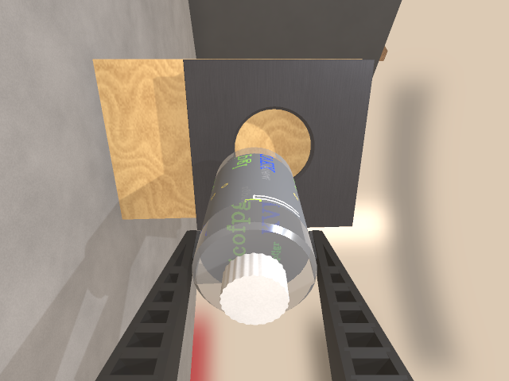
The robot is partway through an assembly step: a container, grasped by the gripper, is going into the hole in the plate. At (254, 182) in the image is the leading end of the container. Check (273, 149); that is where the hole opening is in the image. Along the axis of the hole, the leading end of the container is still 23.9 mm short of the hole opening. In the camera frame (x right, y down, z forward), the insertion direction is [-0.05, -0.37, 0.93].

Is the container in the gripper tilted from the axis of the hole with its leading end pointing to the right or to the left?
Right
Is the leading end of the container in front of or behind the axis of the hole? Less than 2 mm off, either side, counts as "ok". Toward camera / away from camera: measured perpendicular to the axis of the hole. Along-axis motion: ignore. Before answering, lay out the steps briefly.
Leading end at (254, 182), hole at (273, 149)
Gap along the axis ≈ 23.9 mm
Pushed straight in, it lands at (252, 171)
Its miss has a component of 15.8 px away from the viewer
Scale that way ≈ 1.32 px/mm
Offset = 15.8 / 1.32 = 12.0 mm
=> Behind
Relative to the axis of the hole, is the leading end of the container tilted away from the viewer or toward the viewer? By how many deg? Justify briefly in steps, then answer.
If it were straight, the container would be seen about 21° from end-on
It's seen about 26° from end-on
Its rear end leans 26 - 21 = 5° away from the viewer, so its leading end points toward the viewer
=> Toward, 5°
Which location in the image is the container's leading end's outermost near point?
(244, 150)
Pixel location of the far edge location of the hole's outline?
(282, 183)
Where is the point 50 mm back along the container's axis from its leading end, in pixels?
(254, 225)
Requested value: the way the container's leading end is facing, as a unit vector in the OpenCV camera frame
[0.00, -0.46, 0.89]
